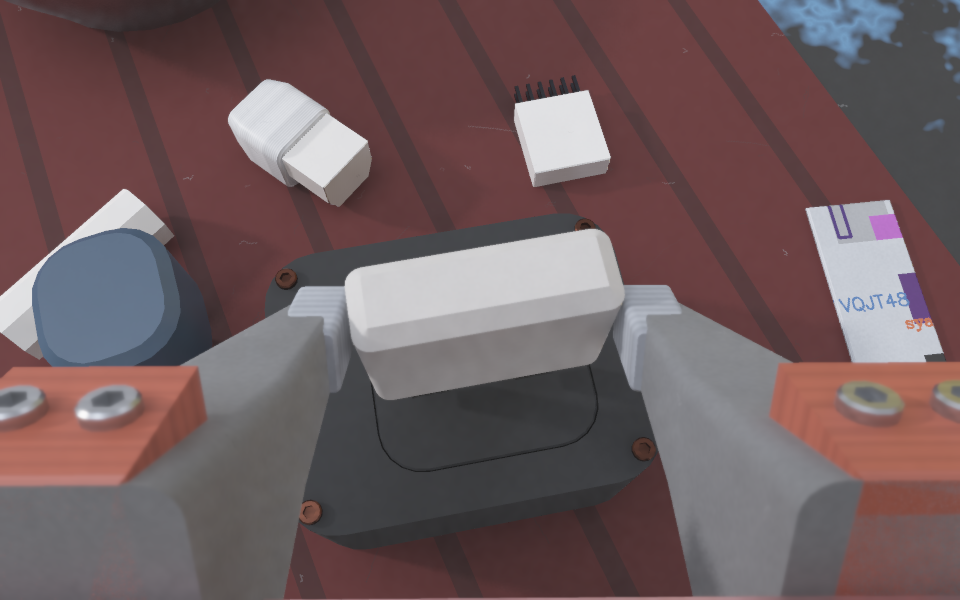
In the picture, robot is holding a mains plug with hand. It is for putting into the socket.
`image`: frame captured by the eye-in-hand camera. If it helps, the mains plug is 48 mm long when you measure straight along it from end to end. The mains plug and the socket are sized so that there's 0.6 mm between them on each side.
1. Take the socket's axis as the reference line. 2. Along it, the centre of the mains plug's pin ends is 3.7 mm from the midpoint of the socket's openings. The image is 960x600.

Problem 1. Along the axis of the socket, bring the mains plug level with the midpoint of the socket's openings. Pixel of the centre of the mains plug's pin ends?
(483, 379)
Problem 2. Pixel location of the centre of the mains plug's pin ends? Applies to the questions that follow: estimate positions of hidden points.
(483, 374)
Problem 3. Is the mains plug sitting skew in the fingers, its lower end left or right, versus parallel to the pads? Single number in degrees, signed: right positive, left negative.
0
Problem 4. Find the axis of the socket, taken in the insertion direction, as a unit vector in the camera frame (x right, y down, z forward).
[0.00, 0.38, 0.93]
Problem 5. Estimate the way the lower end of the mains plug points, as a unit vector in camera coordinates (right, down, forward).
[0.00, 0.38, 0.93]
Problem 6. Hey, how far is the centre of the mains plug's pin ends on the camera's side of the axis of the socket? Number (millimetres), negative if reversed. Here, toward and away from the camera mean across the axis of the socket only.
1
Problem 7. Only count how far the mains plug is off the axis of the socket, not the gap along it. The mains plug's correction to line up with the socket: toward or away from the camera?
Away
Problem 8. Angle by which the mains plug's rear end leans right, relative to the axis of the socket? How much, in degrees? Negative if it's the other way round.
0
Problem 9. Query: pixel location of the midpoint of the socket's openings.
(480, 372)
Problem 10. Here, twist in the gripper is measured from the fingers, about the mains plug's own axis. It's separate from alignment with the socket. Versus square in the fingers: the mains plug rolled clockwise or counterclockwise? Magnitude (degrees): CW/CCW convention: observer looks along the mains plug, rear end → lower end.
counterclockwise, 10 degrees
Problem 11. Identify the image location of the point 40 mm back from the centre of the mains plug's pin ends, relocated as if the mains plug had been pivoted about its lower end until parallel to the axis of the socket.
(484, 302)
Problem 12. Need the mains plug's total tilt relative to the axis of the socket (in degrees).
0 degrees
